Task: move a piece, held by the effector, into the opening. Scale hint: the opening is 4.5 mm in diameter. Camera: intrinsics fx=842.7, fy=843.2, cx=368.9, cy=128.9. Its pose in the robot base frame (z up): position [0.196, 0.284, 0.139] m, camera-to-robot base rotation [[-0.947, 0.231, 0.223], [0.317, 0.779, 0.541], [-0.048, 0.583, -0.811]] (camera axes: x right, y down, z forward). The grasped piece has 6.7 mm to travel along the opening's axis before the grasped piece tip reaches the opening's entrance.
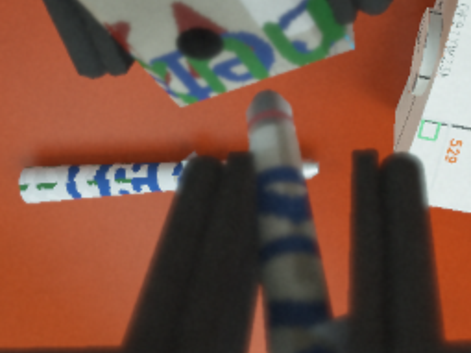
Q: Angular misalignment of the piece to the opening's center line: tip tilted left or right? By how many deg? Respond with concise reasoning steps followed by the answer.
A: Tip at (266, 98)
20 mm back along its center line: (293, 283)
If it were straight, that would be at (268, 287)
The difference has a component of 24.3 px right
At about 12.46 px/mm, that's 24.3 / 12.46 = 2.0 mm
Its rear end leans asin(2.0 / 20) = 6° that way, so its tip points left
Answer: 6° left

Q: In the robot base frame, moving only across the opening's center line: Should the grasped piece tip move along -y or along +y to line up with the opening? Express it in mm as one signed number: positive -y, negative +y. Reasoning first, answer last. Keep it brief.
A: Move right ≈ -6.5 mm, along [-0.89, 0.42, -0.17]
Move farther from the camera ≈ -0.2 mm, along [0.45, 0.86, -0.26]
y: -6.5 × 0.42 + -0.2 × 0.86 = -2.9 mm
Answer: 2.9

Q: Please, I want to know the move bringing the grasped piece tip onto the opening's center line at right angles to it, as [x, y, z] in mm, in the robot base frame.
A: [5.7, -2.8, 1.1]

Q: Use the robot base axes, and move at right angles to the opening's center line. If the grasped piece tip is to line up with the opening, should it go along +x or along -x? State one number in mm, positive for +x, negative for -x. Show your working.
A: Move right ≈ -6.5 mm, along [-0.89, 0.42, -0.17]
Move farther from the camera ≈ -0.2 mm, along [0.45, 0.86, -0.26]
x: -6.5 × -0.89 + -0.2 × 0.45 = 5.7 mm
Answer: 5.7

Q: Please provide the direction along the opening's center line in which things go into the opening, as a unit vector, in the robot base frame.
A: [0.03, -0.30, -0.95]

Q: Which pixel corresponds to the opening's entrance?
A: (200, 44)

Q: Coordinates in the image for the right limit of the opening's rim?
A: (223, 45)

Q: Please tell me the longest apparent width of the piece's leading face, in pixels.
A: 27

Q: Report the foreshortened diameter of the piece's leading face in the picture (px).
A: 17

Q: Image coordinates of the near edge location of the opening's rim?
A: (199, 28)

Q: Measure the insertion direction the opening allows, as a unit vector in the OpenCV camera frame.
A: [-0.08, -0.78, 0.62]

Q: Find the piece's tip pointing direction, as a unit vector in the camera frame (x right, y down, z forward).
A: [-0.18, -0.77, 0.62]

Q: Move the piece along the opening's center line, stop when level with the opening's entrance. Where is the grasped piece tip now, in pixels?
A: (266, 47)
